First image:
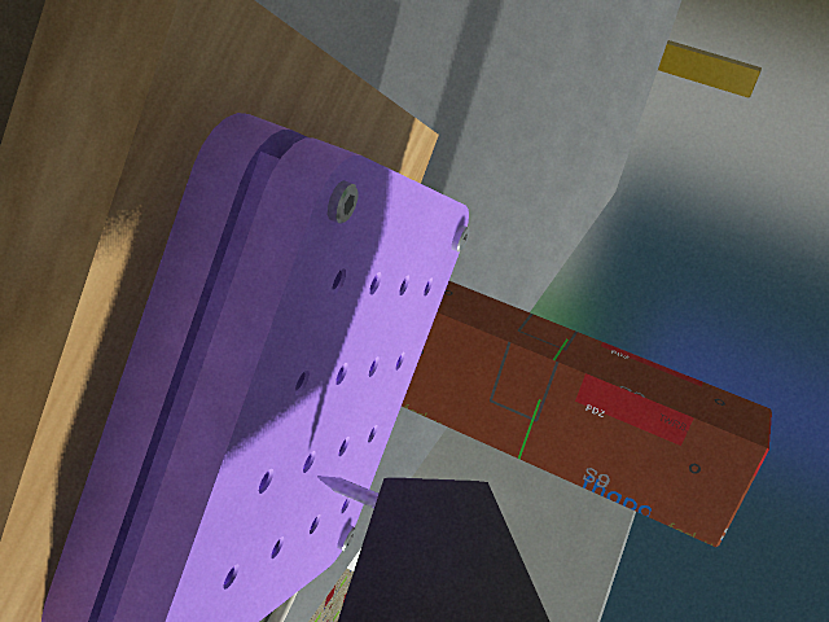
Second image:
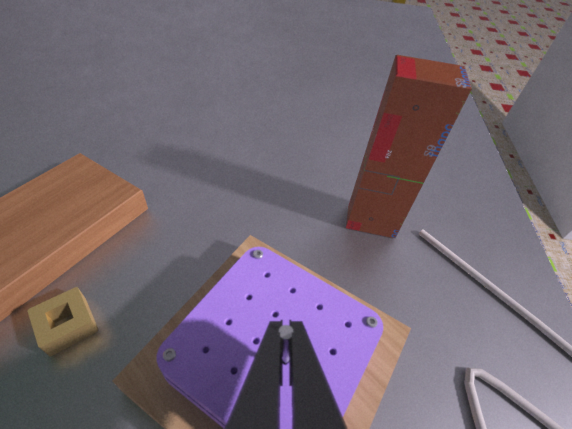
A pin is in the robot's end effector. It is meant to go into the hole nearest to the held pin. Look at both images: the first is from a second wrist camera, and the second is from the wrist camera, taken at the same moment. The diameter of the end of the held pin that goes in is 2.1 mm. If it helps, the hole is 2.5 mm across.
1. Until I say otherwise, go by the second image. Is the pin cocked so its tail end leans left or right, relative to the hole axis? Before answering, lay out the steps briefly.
Tip at (286, 362)
20 mm back along its center line: (286, 340)
If it were straight, that would be at (291, 340)
The difference has a component of 5.1 px left
At about 3.13 px/mm, that's 5.1 / 3.13 = 1.6 mm
Its tail end leans asin(1.6 / 20) = 5° that way, so its tip points right
Answer: Left

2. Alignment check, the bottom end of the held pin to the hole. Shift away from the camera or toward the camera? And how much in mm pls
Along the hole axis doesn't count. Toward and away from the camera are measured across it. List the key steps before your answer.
The second image: tip at (286, 362), hole at (284, 360)
The first image: tip at (317, 476), hole at (309, 461)
Let g be the gap along the axis, d the offset away from the second image's camera, and s the offset to the right in the second image
s ≈ 0.6 mm
In the second image it looks -0.5 mm out along the axis: 0.33 g + 0.94 d - 0.01 s = -0.5
In the first image it looks 1.9 mm out along the axis: 0.95 g + 0.23 d + 0.19 s = 1.9
Solving: g = 2.2 mm, d = -1.3 mm
Answer: 1.3 mm away
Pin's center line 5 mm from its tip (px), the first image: (350, 489)
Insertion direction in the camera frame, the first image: [-0.89, -0.37, 0.26]
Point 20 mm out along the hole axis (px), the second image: (289, 339)
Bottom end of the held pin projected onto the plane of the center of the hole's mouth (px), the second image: (285, 364)
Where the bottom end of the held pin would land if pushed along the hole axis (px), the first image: (303, 469)
